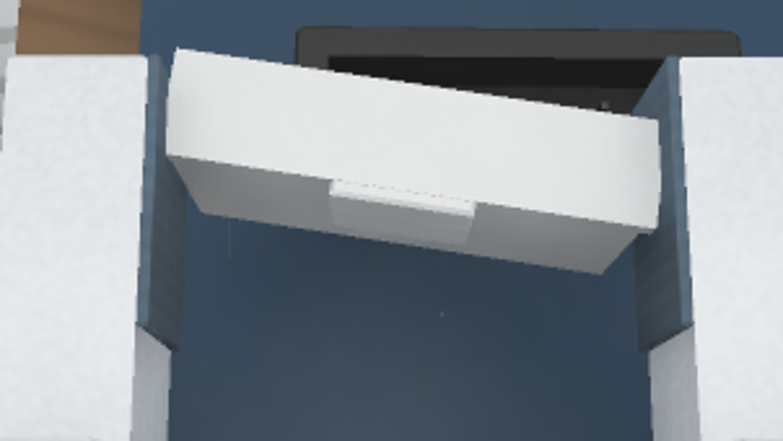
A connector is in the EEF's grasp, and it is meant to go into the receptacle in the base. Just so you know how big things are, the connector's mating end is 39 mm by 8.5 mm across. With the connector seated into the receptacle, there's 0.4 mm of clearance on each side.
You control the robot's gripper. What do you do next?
Twist the connector 9 degrees counterclockwise, as seen from its back end. Move the connector 8.1 mm right and 14.8 mm to the far side. Then guide it straight in.
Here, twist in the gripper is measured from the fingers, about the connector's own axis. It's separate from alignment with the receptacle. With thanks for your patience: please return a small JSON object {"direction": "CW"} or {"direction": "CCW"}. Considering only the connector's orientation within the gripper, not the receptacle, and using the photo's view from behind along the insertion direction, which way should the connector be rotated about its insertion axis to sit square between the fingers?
{"direction": "CCW"}
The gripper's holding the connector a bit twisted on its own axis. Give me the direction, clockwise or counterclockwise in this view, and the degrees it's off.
Clockwise, 9°
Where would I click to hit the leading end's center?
(406, 202)
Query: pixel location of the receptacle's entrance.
(520, 99)
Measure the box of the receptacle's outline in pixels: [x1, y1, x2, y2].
[326, 55, 716, 144]
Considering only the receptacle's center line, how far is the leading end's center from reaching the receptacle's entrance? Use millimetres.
3.2 mm
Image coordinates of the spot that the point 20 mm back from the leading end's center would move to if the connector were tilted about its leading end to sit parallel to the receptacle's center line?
(417, 136)
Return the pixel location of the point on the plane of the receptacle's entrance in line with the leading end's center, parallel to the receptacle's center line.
(405, 210)
